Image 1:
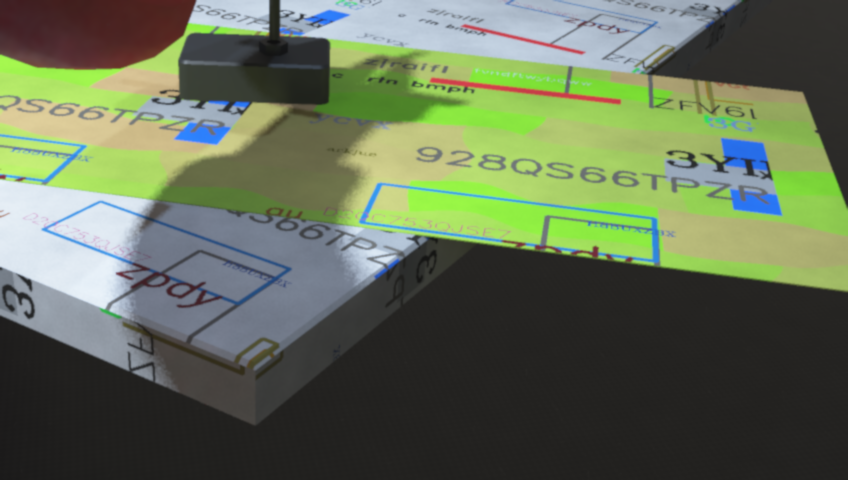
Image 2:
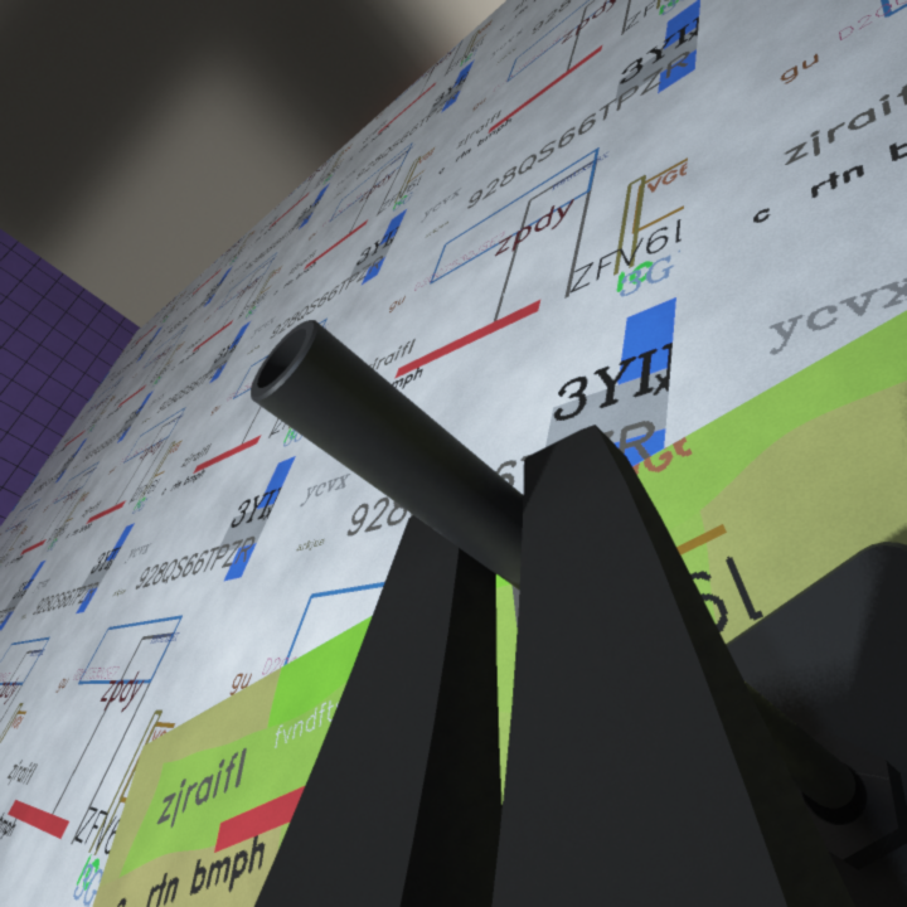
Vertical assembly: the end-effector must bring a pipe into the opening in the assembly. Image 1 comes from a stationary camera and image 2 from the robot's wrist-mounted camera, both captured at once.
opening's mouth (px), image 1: [273, 41]
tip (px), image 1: [274, 38]
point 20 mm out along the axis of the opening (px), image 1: [273, 8]
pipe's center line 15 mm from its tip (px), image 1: [274, 13]
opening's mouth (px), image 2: [833, 791]
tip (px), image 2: [829, 782]
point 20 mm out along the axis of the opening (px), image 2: [774, 746]
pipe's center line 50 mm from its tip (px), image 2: [644, 639]
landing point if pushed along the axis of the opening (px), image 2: [834, 786]
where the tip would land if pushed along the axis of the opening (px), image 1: [274, 41]
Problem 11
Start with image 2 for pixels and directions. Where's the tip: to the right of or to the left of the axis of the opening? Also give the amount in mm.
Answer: right, 0.4 mm
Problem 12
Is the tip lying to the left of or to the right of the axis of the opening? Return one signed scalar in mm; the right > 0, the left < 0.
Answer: 0.4
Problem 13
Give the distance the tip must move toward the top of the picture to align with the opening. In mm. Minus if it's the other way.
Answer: -0.6
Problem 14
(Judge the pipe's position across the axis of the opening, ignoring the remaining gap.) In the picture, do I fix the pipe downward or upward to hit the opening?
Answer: Fix it downward in the picture.
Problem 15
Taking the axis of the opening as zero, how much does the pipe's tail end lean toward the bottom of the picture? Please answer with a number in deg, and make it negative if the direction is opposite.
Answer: 0
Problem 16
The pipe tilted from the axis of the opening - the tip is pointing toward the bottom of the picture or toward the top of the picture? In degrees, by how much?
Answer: 0°
